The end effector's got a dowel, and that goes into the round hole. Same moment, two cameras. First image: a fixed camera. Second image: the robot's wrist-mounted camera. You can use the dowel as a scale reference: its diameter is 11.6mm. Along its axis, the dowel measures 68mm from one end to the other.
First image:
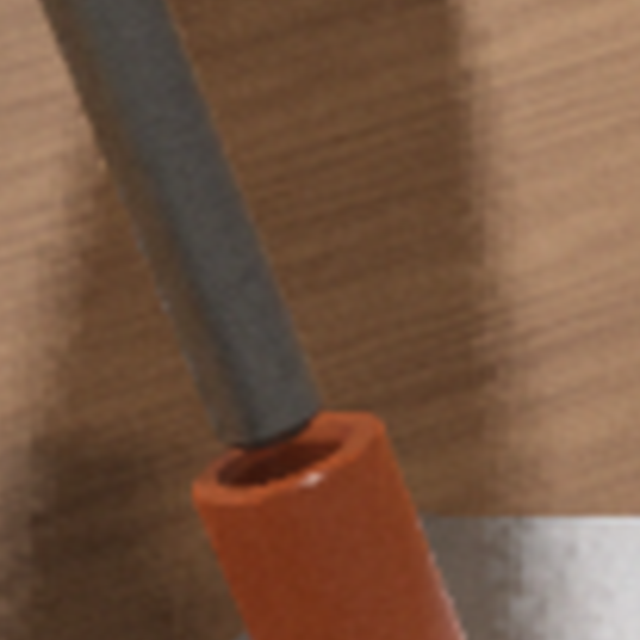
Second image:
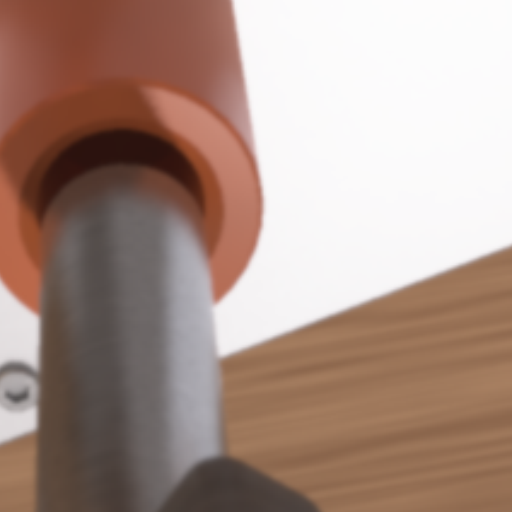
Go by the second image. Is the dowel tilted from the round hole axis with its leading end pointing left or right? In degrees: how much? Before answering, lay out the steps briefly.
Leading end at [122, 230]
30 mm back along its center line: [131, 446]
If it were straight, that would be at [131, 446]
The difference has a component of 0.0 px right
At about 16.65 px/mm, that's 0.0 / 16.65 = 0.0 mm
Its back end leans asin(0.0 / 30) = 0° that way
=> 0 degrees

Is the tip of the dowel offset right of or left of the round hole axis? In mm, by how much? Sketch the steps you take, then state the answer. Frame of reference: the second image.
Leading end at [122, 230], round hole at [120, 215]
Gap along the axis ≈ 2.5 mm
Pushed straight in, it lands at [121, 215]
Its miss has a component of 1.2 px right
Scale that way ≈ 14.08 px/mm
Offset = 1.2 / 14.08 = 0.1 mm
=> 0.1 mm right

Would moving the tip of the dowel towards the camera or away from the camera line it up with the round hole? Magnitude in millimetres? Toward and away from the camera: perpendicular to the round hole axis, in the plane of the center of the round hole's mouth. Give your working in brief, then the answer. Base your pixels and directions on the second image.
The second image: leading end at [122, 230], round hole at [120, 215]
The first image: leading end at [276, 432], round hole at [284, 455]
Let g be the gap along the axis, d the offset away from the second image's camera, and s the offset to the right in the second image
s ≈ 0.1 mm
In the second image it looks 1.1 mm out along the axis: 0.42 g + 0.91 d = 1.1
In the first image it looks 2.4 mm out along the axis: 0.95 g - 0.29 d + 0.09 s = 2.4
Solving: g = 2.5 mm, d = 0.0 mm
=> 0.0 mm

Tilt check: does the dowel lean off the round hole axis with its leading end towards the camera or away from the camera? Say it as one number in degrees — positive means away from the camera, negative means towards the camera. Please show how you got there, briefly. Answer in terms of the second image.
Leading end at [122, 230]
30 mm back along its center line: [131, 446]
If it were straight, that would be at [131, 446]
The difference has a component of 0.0 px towards the camera
At about 14.35 px/mm, that's 0.0 / 14.35 = 0.0 mm
Its back end leans asin(0.0 / 30) = 0° that way
=> 0
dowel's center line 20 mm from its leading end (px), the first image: [204, 253]
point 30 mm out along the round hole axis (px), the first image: [176, 183]
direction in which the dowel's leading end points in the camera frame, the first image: [0.36, 0.87, 0.34]
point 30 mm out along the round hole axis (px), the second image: [129, 425]
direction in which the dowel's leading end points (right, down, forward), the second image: [0.03, -0.55, 0.84]
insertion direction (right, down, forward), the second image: [0.03, -0.55, 0.84]
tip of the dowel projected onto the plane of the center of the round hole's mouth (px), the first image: [285, 454]
